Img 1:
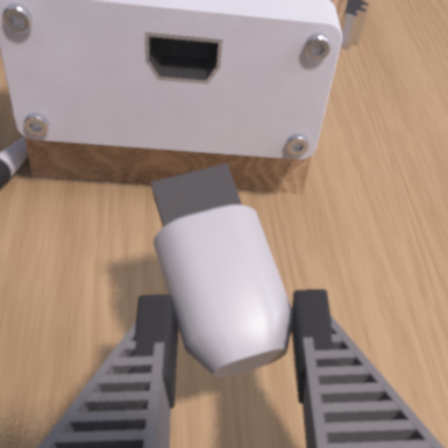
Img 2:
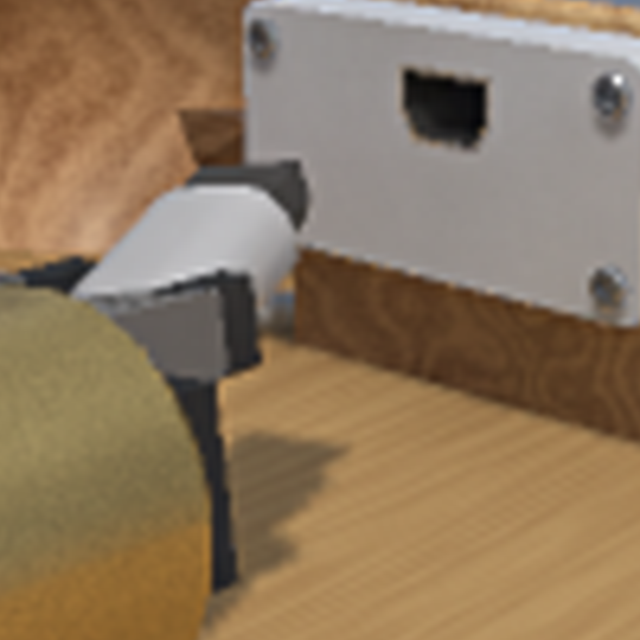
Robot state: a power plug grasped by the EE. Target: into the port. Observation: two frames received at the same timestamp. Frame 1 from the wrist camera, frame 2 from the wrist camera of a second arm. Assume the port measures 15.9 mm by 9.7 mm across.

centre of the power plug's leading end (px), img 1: [190, 184]
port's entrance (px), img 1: [183, 59]
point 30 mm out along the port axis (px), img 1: [178, 136]
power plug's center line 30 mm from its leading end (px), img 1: [235, 318]
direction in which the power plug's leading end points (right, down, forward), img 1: [-0.31, -0.90, 0.30]
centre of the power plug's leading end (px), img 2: [259, 193]
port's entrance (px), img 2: [444, 109]
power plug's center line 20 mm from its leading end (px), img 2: [191, 272]
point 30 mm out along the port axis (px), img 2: [296, 145]
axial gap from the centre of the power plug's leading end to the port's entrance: 39.7 mm
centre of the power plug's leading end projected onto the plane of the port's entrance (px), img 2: [459, 142]
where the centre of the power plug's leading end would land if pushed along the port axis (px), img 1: [194, 77]

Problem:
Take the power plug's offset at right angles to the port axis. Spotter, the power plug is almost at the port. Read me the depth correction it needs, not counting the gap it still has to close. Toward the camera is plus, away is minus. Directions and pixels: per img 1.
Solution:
+4.3 mm

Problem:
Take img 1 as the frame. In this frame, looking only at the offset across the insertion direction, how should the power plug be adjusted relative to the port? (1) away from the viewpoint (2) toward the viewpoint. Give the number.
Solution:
2

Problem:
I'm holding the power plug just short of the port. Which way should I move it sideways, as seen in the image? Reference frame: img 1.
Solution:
Left.

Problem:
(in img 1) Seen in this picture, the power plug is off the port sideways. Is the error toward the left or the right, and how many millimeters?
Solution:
Toward the right, 2.8 mm

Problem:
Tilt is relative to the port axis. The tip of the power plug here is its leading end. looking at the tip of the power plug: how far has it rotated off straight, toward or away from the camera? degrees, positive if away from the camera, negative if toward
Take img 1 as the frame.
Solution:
-17°

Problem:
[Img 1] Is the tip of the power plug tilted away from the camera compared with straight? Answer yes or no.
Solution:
no

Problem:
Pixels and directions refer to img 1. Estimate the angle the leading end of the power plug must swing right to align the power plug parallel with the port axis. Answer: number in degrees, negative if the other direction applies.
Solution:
18

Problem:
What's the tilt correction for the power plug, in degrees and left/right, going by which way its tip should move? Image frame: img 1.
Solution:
18° right

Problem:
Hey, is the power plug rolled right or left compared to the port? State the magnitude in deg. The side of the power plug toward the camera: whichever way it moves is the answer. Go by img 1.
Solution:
left, 7 deg

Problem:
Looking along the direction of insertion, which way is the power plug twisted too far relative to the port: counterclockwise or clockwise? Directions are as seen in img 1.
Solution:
counterclockwise
